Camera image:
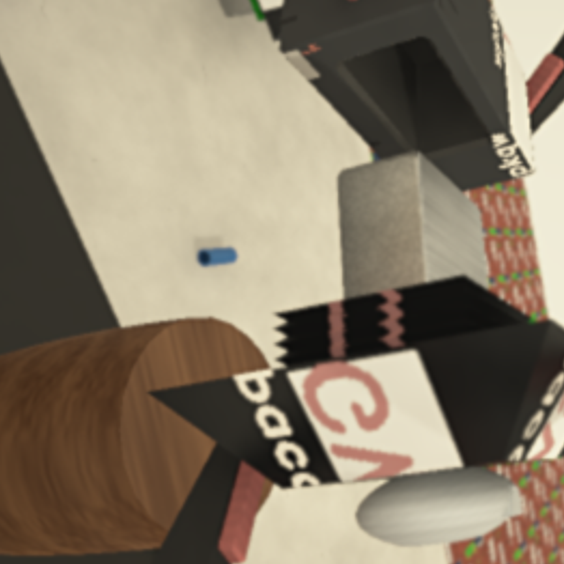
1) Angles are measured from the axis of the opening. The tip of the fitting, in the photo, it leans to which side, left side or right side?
left

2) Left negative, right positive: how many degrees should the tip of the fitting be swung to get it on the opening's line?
3°

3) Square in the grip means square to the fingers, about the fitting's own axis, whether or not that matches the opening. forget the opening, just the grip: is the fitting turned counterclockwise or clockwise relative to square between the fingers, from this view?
counterclockwise

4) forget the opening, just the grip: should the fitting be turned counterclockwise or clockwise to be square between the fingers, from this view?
clockwise

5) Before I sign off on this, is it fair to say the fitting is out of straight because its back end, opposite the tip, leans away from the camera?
Yes

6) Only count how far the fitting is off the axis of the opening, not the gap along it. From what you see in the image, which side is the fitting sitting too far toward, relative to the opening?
The left

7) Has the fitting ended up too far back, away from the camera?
Yes
